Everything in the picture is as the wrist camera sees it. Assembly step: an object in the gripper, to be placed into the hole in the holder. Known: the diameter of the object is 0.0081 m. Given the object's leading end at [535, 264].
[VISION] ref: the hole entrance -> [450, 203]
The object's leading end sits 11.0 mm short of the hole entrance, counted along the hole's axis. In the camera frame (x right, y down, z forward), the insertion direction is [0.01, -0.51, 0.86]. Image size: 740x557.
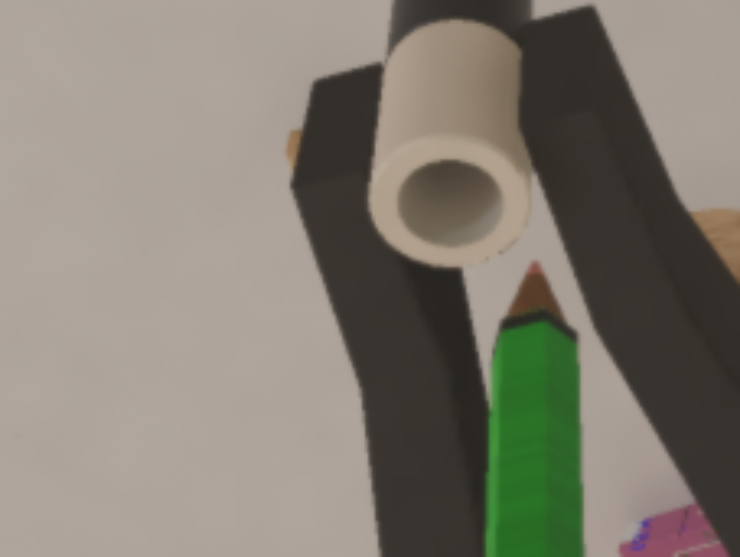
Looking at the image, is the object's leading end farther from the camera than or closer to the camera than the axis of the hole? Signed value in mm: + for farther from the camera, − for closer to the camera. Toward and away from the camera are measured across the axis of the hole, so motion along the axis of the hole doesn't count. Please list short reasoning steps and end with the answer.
Leading end at [535, 264], hole at [450, 203]
Gap along the axis ≈ 11.0 mm
Pushed straight in, it lands at [535, 196]
Its miss has a component of 9.9 px closer to the camera
Scale that way ≈ 8.28 px/mm
Offset = 9.9 / 8.28 = 1.2 mm
=> -1.2
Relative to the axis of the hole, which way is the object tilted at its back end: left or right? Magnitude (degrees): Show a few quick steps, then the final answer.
Leading end at [535, 264]
30 mm back along its center line: [534, 487]
If it were straight, that would be at [534, 487]
The difference has a component of 0.0 px left
At about 12.24 px/mm, that's 0.0 / 12.24 = 0.0 mm
Its back end leans asin(0.0 / 30) = 0° that way
=> 0 degrees
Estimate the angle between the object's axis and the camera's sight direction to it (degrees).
37 degrees
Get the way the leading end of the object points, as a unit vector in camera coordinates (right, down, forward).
[0.01, -0.51, 0.86]
